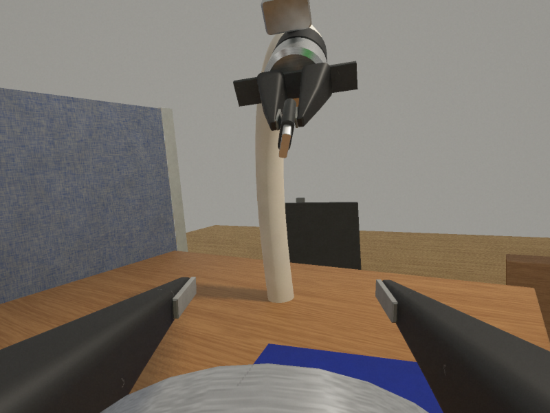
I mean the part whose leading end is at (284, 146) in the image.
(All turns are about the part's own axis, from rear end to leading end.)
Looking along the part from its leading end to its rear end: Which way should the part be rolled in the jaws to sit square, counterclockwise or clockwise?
Counterclockwise
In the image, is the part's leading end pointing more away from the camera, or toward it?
Toward
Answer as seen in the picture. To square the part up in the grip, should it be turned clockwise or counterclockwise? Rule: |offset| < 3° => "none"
Counterclockwise
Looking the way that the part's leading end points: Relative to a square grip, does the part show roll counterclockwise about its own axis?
Yes
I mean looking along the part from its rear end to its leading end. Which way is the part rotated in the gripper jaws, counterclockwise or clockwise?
Counterclockwise
